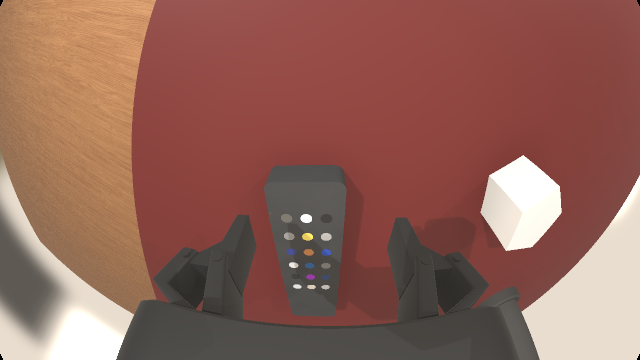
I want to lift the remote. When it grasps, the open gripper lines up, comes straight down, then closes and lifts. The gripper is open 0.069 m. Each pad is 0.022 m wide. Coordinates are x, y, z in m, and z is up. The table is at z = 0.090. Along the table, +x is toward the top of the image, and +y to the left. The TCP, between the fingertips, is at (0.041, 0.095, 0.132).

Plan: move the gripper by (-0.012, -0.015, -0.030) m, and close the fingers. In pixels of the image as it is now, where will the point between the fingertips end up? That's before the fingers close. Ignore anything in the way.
(346, 213)

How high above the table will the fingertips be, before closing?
0.013 m

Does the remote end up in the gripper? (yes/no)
no

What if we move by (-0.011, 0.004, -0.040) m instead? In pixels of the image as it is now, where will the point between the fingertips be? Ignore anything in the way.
(317, 201)
